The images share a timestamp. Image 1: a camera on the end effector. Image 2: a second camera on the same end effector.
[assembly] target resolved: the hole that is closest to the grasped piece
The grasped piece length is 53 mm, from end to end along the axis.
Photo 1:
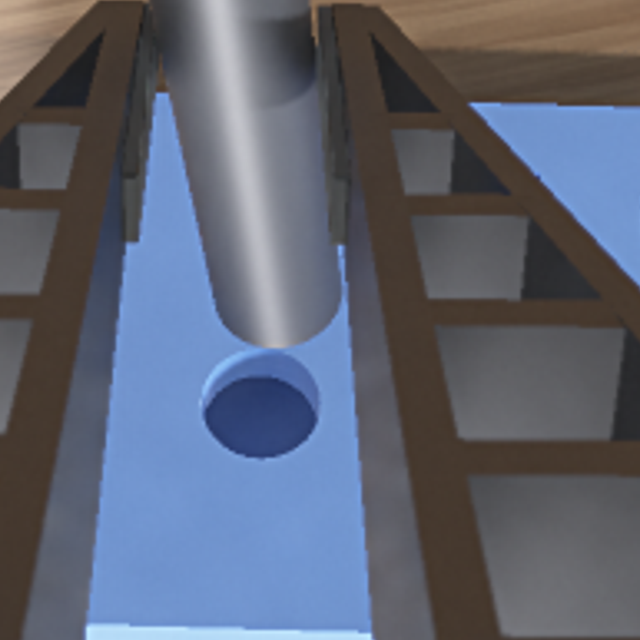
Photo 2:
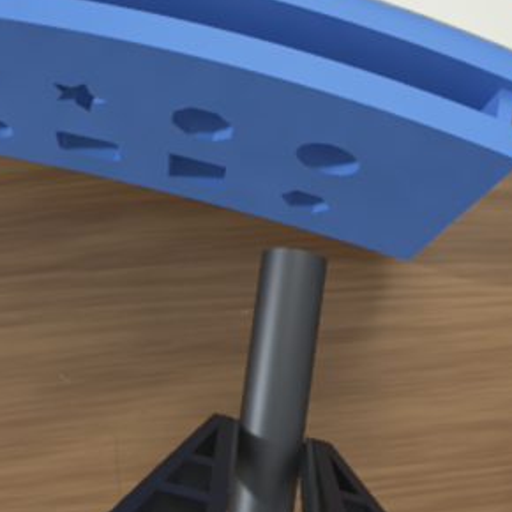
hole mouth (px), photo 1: (261, 402)
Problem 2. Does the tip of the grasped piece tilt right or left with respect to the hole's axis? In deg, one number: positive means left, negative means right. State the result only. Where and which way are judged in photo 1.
-7
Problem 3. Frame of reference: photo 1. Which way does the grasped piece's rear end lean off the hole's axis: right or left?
left
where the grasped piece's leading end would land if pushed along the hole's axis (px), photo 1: (272, 389)
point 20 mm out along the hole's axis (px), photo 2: (304, 247)
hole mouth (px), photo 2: (327, 159)
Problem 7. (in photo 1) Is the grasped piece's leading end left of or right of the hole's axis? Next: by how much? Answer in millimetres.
right, 1.2 mm
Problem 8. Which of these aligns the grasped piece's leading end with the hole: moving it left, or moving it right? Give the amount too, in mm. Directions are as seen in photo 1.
left, 1.2 mm
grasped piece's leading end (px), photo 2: (294, 257)
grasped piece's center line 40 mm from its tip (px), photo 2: (267, 460)
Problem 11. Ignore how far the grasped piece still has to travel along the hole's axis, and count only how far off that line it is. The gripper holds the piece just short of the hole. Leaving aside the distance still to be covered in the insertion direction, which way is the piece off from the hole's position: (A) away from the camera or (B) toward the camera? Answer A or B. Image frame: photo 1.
A
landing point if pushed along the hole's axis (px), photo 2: (319, 161)
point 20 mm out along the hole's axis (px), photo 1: (264, 316)
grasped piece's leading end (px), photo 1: (278, 292)
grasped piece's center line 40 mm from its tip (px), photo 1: (233, 22)
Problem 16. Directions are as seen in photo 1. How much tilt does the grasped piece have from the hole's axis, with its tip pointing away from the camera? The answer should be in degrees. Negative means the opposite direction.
-5
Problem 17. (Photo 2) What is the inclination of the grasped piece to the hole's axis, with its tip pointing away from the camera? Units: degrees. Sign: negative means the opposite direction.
-5
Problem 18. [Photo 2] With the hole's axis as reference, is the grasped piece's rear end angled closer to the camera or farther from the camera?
farther
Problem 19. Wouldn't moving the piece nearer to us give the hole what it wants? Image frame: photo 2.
Yes
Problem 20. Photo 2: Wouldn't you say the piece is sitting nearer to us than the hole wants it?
No
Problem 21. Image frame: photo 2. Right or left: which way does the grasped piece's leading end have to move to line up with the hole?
right
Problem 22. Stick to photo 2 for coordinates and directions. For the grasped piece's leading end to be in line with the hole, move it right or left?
right
